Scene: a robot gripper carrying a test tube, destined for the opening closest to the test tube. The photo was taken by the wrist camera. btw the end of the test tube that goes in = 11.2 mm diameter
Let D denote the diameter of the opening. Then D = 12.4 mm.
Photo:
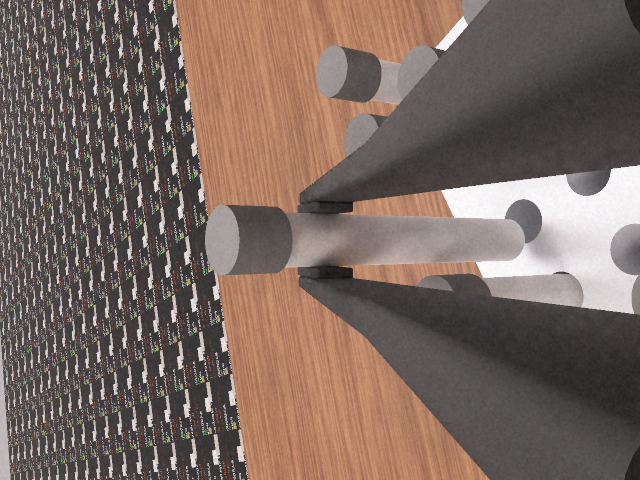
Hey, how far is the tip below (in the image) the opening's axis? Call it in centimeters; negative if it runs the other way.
0.51

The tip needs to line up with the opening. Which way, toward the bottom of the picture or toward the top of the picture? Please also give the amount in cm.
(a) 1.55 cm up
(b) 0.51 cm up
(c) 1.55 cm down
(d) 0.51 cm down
b

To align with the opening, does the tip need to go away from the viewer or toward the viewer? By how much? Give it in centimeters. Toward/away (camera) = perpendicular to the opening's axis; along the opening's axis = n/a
Away, 0.17 cm

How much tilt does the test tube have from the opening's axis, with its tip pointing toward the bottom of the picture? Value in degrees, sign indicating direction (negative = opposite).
0.0

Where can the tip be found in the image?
(509, 239)

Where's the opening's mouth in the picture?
(522, 221)

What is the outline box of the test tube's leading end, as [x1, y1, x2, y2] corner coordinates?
[494, 221, 524, 258]

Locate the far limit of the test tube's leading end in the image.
(493, 239)

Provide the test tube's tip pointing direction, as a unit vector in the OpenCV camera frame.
[0.80, 0.00, 0.60]

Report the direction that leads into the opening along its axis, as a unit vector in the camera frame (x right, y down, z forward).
[0.80, 0.00, 0.60]

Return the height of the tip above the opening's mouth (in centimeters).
0.81 cm

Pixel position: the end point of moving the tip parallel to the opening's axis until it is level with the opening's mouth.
(527, 239)
